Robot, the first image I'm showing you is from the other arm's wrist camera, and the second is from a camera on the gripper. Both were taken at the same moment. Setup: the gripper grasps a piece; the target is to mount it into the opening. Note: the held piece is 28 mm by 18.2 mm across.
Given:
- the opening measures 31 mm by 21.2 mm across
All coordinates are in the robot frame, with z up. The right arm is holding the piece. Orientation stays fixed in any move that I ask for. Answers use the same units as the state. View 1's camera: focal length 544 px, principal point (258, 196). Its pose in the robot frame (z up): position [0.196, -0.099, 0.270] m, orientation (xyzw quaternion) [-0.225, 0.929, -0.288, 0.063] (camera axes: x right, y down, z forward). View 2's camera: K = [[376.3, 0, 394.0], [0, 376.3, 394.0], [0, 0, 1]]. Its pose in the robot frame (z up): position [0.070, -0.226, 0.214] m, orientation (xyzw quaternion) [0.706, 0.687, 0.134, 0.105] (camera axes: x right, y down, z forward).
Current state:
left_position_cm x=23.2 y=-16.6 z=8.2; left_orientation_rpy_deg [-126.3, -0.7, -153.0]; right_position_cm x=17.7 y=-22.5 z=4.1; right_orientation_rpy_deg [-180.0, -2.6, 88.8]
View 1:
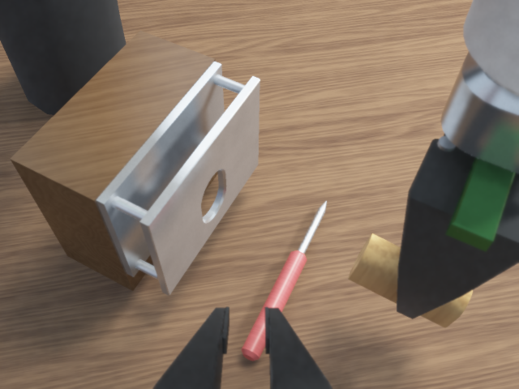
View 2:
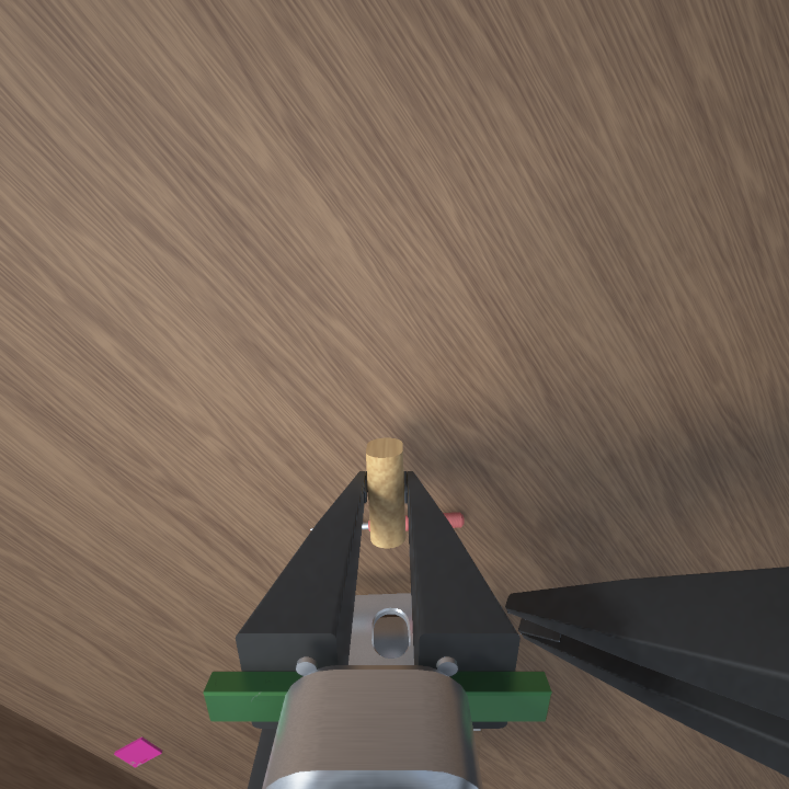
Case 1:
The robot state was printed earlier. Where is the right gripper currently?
x=17.7 y=-22.5 z=4.1

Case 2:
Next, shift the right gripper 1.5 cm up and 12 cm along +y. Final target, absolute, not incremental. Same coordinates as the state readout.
x=17.7 y=-10.5 z=5.6

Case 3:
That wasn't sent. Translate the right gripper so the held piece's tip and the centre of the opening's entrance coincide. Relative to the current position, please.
x=7.6 y=0.0 z=-0.3

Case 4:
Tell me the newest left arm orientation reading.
[-126.3, -0.7, -153.0]
